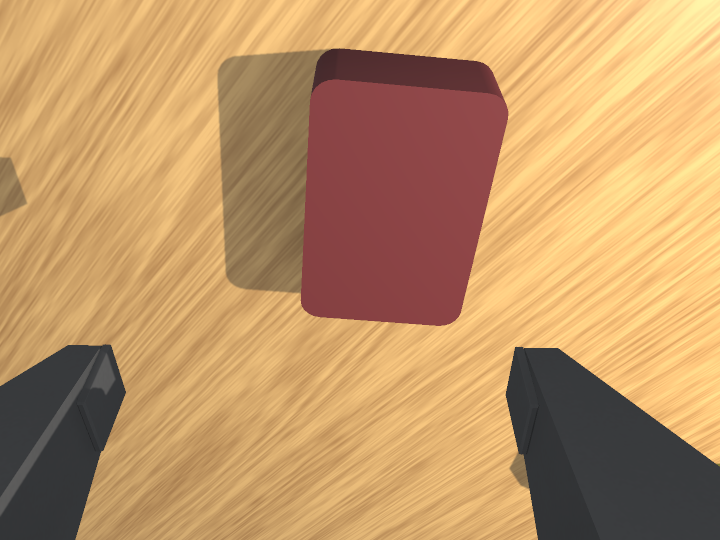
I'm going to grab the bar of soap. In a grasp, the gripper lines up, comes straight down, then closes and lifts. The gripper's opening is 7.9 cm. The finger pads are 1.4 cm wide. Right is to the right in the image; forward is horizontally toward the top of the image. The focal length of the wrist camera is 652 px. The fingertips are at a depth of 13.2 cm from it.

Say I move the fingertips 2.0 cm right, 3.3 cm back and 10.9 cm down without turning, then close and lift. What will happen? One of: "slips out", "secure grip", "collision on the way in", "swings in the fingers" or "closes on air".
secure grip
